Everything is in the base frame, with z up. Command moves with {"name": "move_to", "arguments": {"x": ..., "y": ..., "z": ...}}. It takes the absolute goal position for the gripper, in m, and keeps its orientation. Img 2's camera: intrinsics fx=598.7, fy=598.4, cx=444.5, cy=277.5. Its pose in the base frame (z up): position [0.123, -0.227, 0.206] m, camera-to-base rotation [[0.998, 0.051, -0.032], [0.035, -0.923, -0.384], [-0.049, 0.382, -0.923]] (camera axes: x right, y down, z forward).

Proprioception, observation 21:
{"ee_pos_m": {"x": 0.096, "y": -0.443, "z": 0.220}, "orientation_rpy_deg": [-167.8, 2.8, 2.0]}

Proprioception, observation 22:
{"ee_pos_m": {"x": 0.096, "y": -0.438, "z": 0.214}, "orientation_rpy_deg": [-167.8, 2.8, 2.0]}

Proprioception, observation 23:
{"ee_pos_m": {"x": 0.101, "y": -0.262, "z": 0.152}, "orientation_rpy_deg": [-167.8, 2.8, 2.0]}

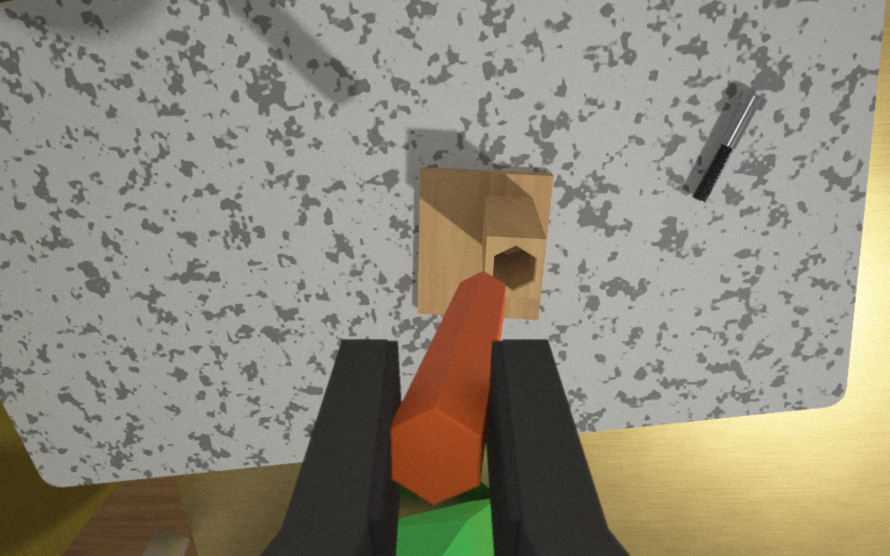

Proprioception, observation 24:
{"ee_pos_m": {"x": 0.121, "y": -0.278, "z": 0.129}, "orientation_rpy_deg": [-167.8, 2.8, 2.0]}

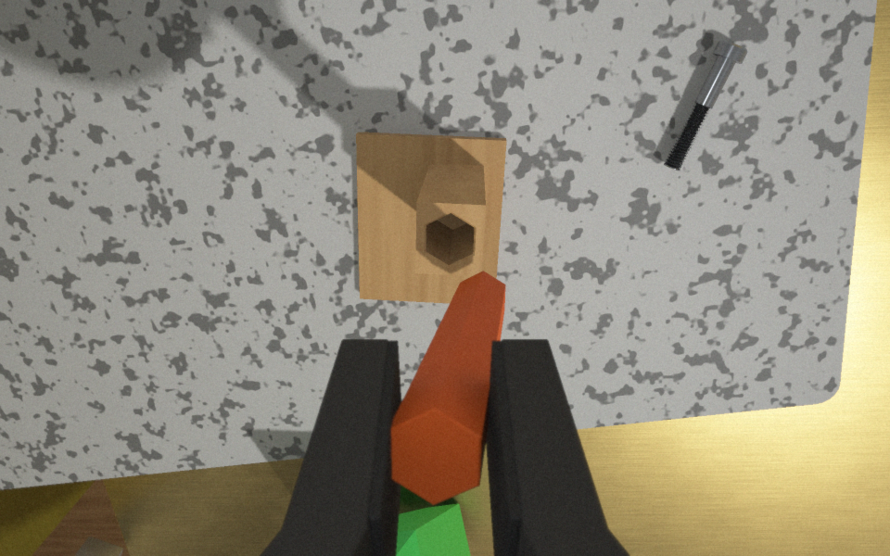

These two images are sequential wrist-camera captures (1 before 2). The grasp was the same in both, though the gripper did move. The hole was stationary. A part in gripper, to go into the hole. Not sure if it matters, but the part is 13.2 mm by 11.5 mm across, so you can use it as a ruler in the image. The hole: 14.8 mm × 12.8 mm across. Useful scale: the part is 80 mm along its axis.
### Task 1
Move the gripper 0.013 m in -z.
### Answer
{"name": "move_to", "arguments": {"x": 0.121, "y": -0.278, "z": 0.116}}
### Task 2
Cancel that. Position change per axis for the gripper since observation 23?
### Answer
{"x": 0.020, "y": -0.016, "z": -0.023}
